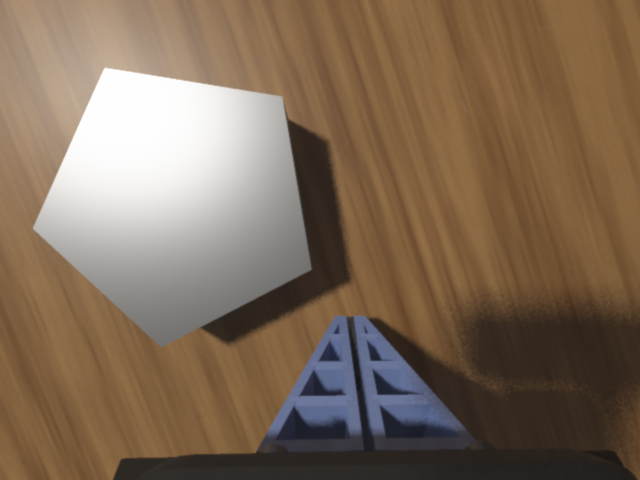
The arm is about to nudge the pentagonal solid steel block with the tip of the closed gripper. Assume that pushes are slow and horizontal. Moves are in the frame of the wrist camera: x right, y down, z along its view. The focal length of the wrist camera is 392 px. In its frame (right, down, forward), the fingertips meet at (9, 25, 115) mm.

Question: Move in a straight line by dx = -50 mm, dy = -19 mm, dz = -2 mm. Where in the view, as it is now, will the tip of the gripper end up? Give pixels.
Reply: (175, 259)

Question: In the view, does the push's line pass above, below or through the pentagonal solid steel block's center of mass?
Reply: Below it

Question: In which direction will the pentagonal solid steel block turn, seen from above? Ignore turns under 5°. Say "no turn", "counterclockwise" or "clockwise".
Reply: clockwise

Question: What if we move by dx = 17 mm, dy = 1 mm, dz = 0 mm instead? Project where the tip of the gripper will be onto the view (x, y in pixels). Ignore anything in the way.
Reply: (406, 326)
